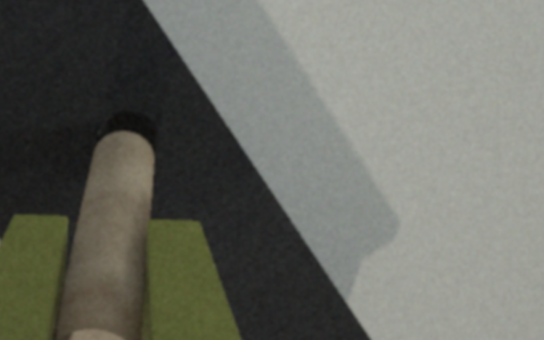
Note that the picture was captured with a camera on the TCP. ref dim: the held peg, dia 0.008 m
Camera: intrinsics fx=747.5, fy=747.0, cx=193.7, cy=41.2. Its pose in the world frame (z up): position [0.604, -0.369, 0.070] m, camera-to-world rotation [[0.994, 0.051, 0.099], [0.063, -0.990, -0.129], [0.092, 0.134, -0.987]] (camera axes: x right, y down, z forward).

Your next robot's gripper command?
Tilt the held peg's rear end 4° right and 12° toward the camera, pivoting on its tip. Move the held peg 1 mm toward the camera. Then push it straight in.
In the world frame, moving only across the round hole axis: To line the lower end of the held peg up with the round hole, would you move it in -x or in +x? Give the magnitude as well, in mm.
0 mm
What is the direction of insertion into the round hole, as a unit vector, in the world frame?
[0.00, 0.00, -1.00]
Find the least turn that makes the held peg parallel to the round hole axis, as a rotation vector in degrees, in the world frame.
[-12, 3, 0]
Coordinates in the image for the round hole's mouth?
(126,144)
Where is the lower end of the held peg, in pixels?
(123,158)
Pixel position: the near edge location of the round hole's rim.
(126,114)
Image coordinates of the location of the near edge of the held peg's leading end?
(123,131)
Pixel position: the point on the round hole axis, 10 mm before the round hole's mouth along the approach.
(126,166)
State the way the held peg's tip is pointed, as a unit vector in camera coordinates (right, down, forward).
[-0.02, -0.33, 0.94]
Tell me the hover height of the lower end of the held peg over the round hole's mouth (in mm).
4 mm
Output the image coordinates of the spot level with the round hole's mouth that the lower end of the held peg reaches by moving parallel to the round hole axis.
(123,150)
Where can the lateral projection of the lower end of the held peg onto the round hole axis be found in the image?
(126,153)
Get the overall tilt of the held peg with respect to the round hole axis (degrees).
12°
